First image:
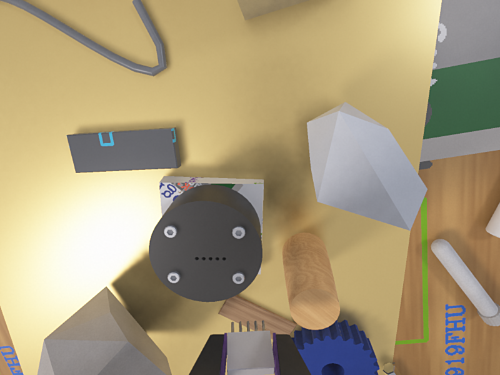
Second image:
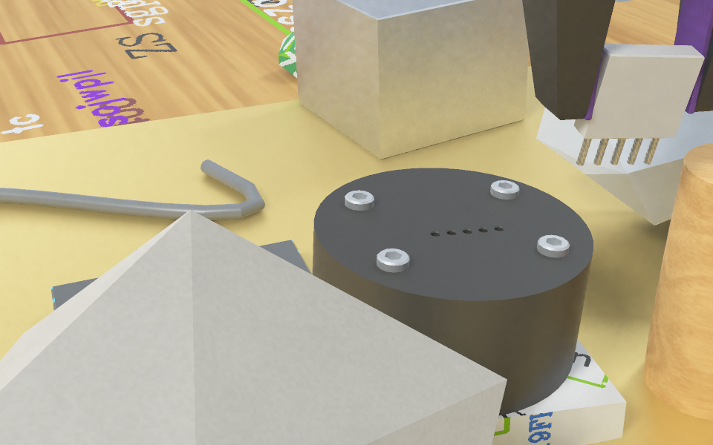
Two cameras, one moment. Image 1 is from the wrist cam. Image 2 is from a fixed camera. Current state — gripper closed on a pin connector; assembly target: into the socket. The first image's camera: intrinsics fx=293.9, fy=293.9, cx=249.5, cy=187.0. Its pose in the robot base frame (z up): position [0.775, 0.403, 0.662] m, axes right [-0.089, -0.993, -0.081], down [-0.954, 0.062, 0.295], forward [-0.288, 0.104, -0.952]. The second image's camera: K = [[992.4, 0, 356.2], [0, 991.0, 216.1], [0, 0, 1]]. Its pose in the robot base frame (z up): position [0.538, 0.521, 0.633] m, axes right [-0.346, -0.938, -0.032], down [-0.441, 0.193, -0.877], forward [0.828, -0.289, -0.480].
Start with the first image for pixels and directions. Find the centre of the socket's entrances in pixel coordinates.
(210, 258)
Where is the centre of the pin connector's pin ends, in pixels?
(247, 322)
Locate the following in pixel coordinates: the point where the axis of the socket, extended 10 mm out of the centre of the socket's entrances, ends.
(207, 269)
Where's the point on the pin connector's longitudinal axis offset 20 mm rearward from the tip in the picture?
(250, 364)
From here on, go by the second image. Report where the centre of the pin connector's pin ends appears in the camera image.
(613, 163)
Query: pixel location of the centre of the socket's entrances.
(467, 231)
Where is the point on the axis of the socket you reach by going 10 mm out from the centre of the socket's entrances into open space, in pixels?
(472, 187)
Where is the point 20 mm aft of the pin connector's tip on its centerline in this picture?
(646, 66)
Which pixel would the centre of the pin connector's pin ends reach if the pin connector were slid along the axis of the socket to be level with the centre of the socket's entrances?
(594, 268)
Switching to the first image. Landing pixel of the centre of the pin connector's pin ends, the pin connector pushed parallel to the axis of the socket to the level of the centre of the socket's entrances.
(248, 290)
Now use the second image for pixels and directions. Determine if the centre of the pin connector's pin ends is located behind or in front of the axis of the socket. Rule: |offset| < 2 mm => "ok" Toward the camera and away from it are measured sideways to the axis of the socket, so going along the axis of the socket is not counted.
in front
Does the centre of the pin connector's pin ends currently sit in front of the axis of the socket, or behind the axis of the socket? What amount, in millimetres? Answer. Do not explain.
in front, 8 mm
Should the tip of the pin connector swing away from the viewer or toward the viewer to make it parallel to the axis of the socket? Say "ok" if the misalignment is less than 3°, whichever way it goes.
toward
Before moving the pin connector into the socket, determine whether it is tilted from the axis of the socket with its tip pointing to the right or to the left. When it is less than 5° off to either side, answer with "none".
left
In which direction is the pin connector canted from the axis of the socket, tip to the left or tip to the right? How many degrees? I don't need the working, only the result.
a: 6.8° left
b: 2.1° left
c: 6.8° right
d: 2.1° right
a
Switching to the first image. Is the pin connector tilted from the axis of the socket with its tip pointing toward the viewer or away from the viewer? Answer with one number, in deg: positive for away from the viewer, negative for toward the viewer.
-7.9
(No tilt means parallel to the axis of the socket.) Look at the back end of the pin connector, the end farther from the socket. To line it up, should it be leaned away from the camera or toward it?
Toward it
